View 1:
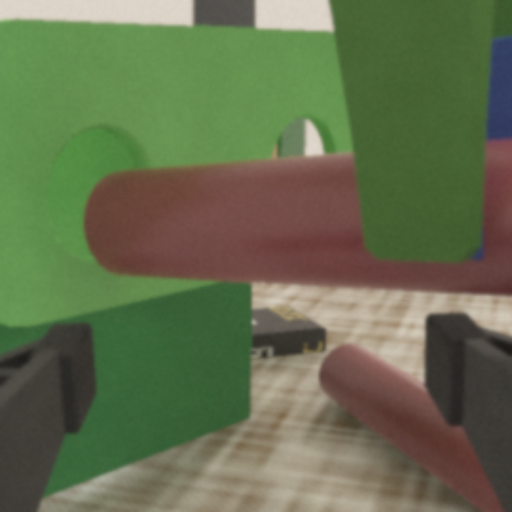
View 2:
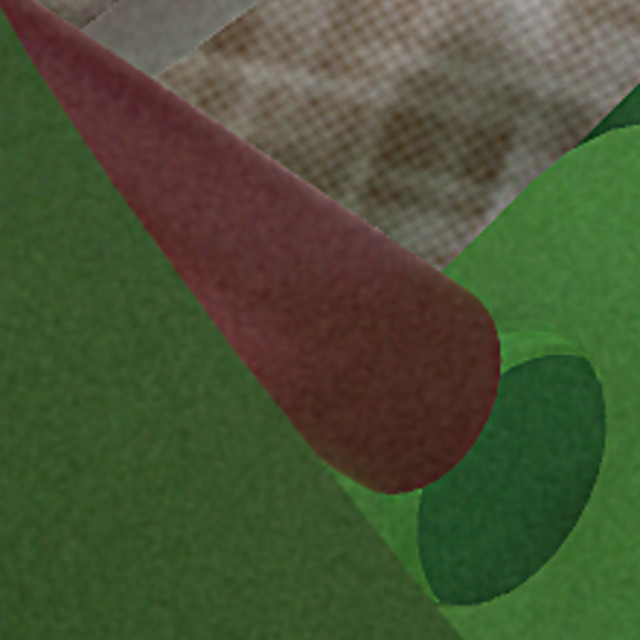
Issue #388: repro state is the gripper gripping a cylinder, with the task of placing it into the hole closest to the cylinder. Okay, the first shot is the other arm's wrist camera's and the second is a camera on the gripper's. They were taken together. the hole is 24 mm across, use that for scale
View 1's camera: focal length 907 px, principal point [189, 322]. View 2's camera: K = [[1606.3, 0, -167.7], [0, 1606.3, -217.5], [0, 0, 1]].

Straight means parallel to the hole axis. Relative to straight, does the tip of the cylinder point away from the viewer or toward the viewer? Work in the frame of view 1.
away

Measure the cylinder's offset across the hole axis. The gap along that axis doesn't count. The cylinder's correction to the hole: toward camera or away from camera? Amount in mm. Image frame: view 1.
Toward camera, 1.1 mm.

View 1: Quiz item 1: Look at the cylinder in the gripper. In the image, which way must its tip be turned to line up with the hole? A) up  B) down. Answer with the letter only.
A

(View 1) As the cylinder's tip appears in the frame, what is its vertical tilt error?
Tip tilted down

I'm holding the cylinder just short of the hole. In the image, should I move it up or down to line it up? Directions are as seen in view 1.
up

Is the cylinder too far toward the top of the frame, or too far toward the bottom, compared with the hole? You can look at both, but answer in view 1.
Too far toward the bottom
